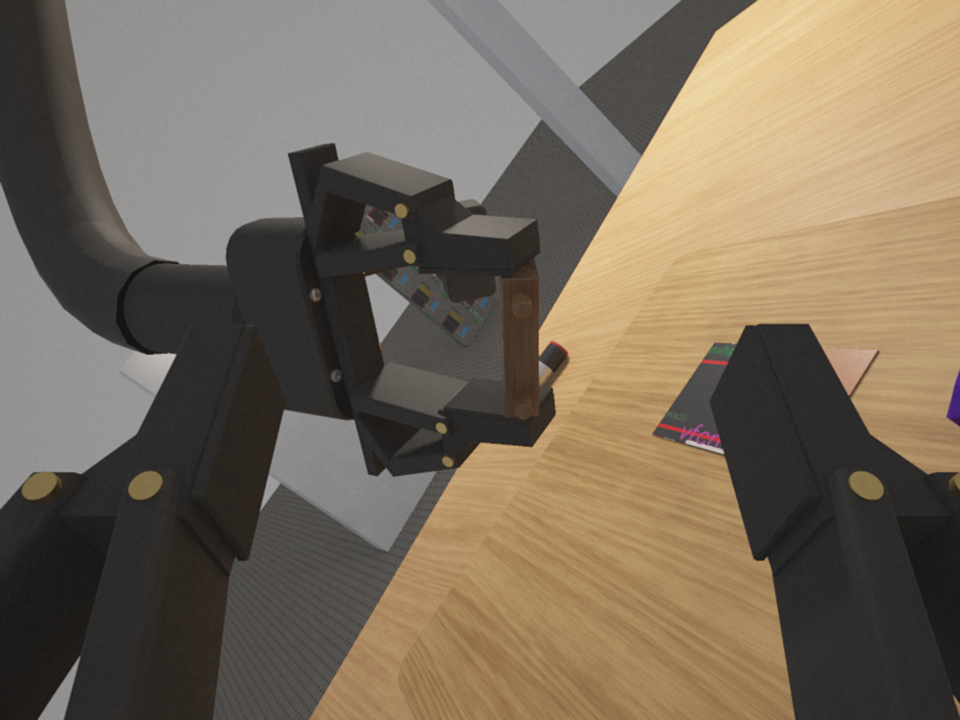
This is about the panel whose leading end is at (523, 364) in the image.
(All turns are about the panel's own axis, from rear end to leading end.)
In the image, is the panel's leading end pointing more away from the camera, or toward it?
Toward
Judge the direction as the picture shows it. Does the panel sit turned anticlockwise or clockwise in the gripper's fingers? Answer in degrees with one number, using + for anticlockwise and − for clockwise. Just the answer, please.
-5
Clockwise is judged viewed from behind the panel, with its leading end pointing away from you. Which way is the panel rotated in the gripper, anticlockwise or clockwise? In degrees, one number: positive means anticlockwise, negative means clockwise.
5
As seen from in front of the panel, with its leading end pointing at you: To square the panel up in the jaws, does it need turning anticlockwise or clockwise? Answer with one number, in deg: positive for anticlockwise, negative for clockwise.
5
